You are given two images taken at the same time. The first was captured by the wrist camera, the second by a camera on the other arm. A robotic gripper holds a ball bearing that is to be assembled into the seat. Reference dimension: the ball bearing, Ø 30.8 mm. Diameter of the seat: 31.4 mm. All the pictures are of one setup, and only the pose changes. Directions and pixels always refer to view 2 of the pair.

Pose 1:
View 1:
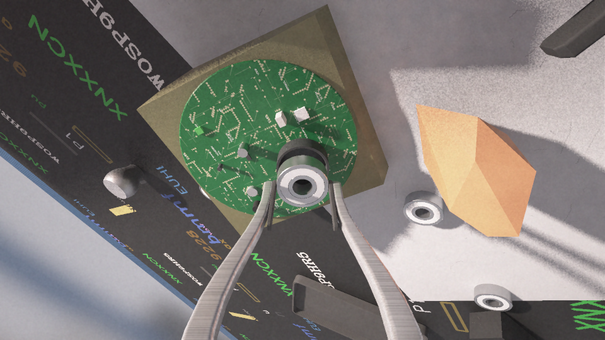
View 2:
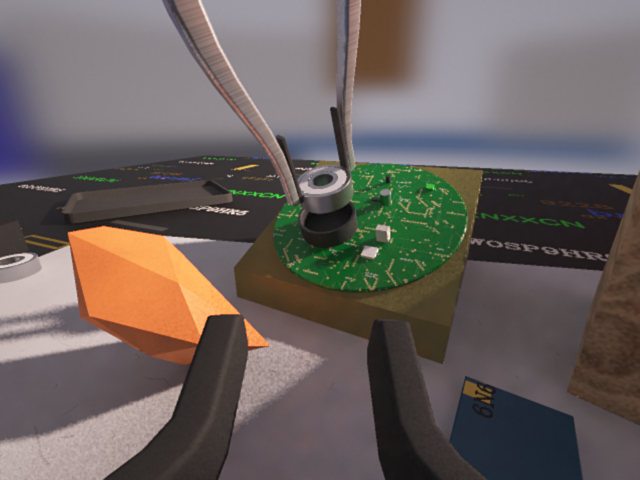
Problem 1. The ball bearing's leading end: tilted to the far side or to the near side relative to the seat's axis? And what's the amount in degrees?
0°

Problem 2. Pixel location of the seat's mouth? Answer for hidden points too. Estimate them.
[326, 213]

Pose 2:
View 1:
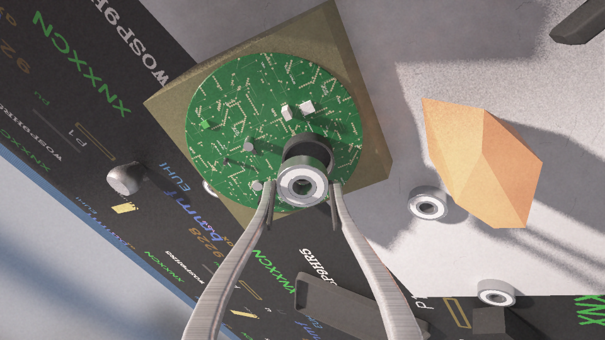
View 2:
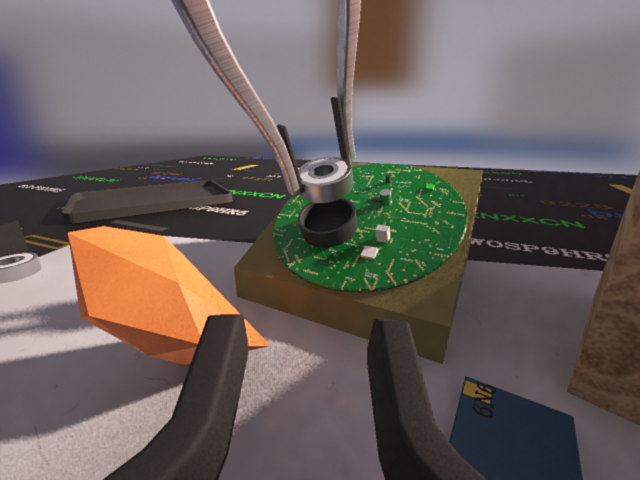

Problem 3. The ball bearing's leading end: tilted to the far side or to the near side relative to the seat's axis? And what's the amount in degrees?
near side, 1°

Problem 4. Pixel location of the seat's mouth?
[326, 213]

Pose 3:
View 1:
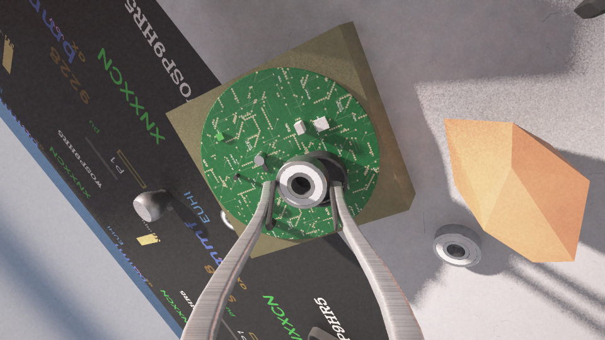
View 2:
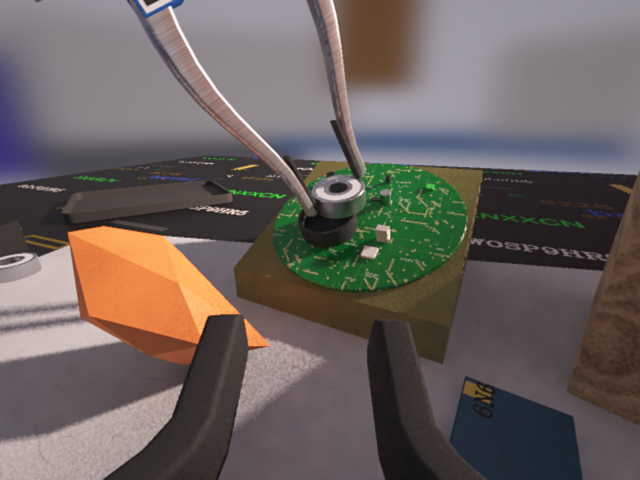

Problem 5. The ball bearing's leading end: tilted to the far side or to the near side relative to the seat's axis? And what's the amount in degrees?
near side, 3°

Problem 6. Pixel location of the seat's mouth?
[326, 213]

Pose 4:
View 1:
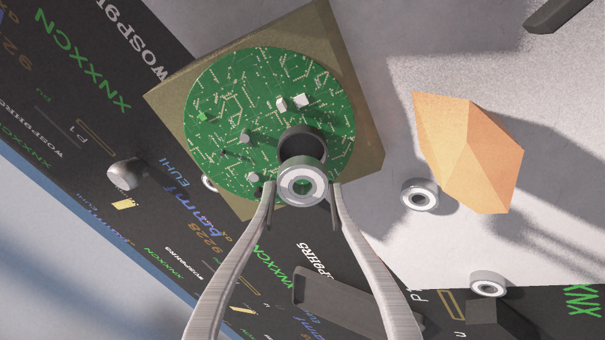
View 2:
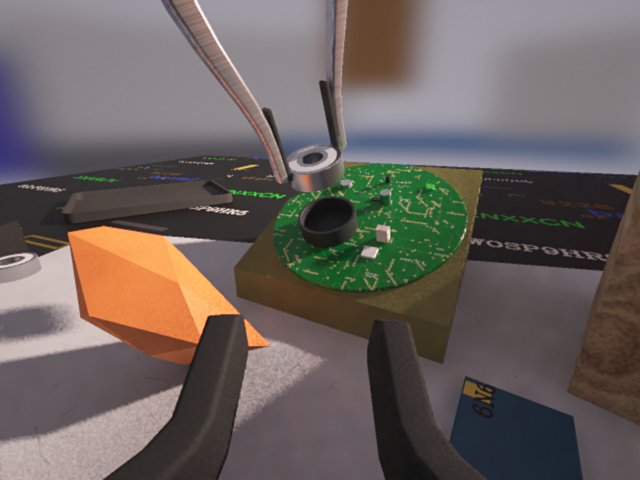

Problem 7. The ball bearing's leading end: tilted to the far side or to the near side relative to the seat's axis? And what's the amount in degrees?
0°

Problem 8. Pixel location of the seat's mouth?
[326, 213]

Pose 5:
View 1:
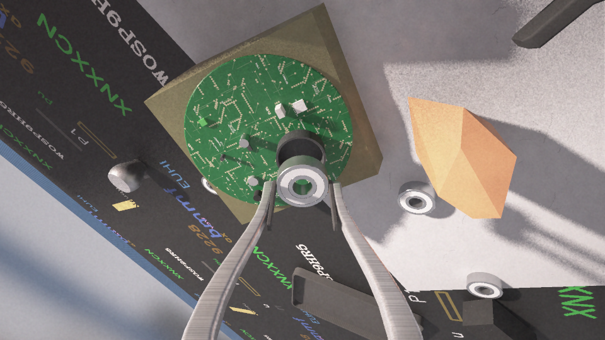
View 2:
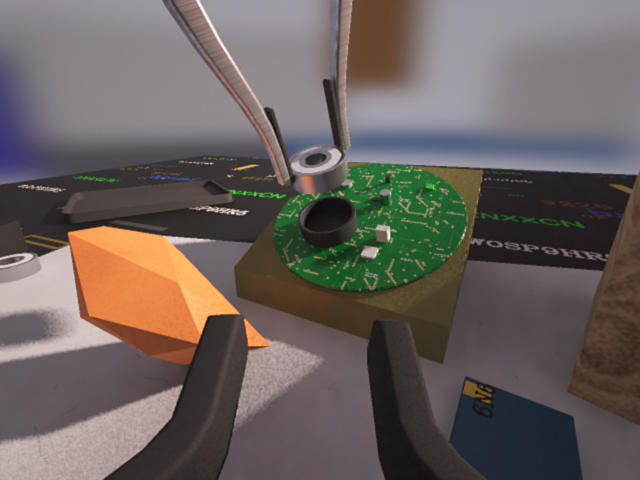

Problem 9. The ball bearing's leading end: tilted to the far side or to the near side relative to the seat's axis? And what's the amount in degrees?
0°

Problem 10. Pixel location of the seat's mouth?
[326, 213]

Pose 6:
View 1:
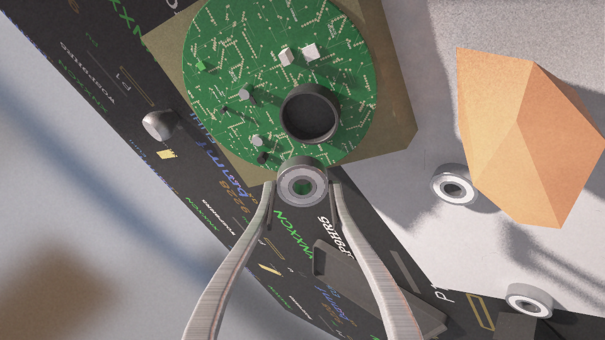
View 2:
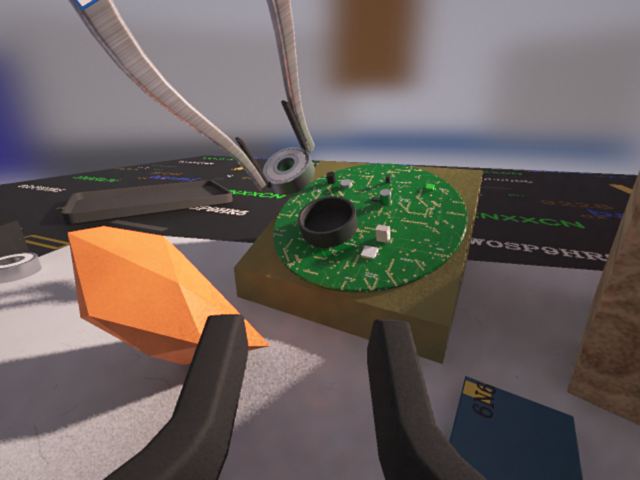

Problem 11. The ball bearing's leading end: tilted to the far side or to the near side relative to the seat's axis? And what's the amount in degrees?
far side, 11°

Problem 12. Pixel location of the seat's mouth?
[326, 213]
